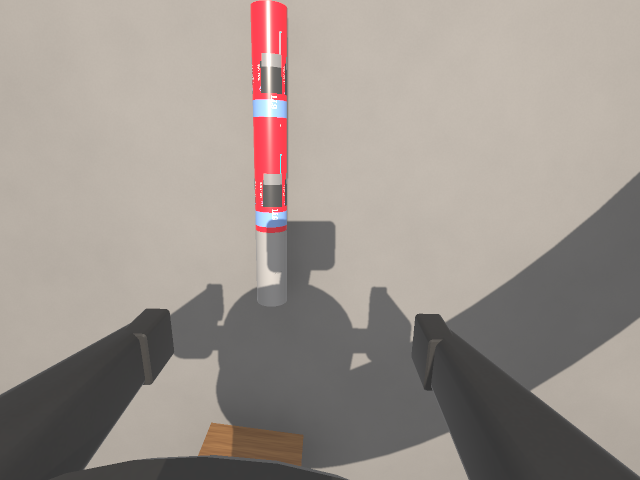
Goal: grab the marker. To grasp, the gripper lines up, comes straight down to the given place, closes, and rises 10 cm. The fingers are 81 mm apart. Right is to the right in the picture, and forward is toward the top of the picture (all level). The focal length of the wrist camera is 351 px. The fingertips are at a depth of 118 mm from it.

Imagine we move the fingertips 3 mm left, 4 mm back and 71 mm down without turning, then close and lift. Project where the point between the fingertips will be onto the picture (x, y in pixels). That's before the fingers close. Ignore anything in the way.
(298, 269)

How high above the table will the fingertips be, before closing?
7 mm

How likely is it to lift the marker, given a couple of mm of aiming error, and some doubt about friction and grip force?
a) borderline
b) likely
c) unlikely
b

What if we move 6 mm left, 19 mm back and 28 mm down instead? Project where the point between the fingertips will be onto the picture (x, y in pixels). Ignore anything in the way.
(285, 337)

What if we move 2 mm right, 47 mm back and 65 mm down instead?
(309, 346)

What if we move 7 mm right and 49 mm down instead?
(316, 278)

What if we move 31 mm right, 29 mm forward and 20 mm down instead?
(379, 234)

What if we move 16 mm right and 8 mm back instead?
(340, 354)

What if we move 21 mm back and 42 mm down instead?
(301, 326)
